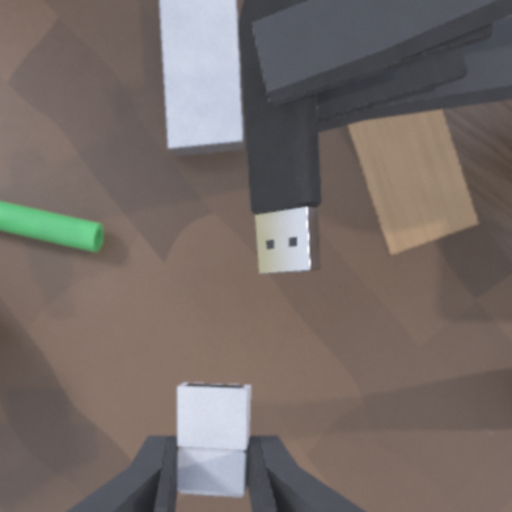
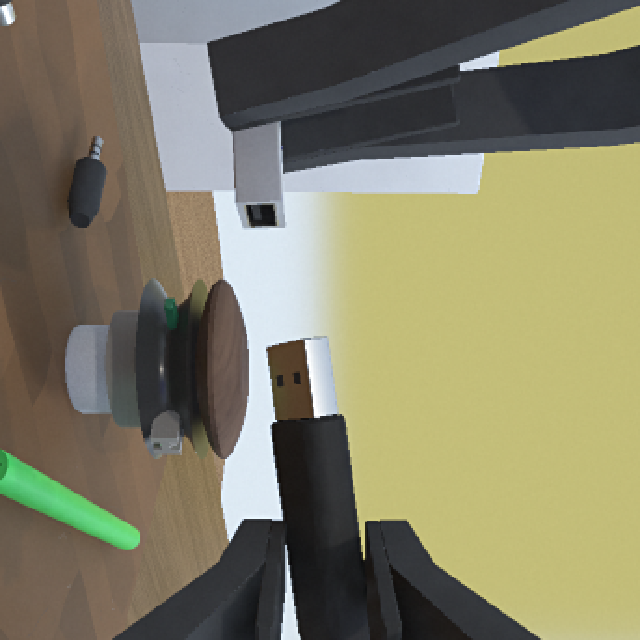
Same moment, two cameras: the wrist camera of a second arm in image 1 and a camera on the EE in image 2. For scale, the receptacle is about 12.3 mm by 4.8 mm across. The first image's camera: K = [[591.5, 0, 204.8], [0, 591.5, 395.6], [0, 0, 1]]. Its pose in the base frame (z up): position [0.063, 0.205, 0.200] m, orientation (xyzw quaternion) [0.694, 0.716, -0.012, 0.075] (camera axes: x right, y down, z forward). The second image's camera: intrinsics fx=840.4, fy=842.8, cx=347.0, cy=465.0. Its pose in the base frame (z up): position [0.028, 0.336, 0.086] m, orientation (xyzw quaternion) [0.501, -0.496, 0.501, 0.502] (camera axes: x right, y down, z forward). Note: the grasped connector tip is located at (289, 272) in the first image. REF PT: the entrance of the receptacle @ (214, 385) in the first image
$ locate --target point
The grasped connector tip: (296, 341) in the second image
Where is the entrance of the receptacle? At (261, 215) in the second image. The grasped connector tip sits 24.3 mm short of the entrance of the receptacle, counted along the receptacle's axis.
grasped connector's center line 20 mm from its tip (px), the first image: (283, 167)
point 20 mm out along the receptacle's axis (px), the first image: (216, 293)
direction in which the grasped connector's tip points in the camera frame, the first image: [0.09, 0.97, 0.21]
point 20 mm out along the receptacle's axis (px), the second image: (267, 331)
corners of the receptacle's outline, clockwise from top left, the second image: (245, 204), (274, 203), (277, 225), (250, 226)
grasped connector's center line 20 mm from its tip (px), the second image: (312, 469)
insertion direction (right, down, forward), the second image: [-0.05, -1.00, 0.00]
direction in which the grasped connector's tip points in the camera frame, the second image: [-0.13, -0.99, -0.09]
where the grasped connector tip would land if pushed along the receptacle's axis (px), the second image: (287, 184)
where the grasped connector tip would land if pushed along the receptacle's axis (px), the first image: (284, 391)
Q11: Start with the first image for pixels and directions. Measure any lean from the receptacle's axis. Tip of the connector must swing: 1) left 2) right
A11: 1
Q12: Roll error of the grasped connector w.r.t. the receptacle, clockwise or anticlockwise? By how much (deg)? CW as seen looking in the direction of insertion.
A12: 31.2° clockwise
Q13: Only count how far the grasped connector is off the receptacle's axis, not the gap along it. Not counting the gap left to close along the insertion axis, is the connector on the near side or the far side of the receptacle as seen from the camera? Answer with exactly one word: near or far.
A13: near
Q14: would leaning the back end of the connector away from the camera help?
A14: yes
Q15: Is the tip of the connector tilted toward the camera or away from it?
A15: away
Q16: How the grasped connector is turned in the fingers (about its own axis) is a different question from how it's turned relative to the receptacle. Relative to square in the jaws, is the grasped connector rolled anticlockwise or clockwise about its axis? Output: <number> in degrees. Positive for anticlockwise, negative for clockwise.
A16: -31.8
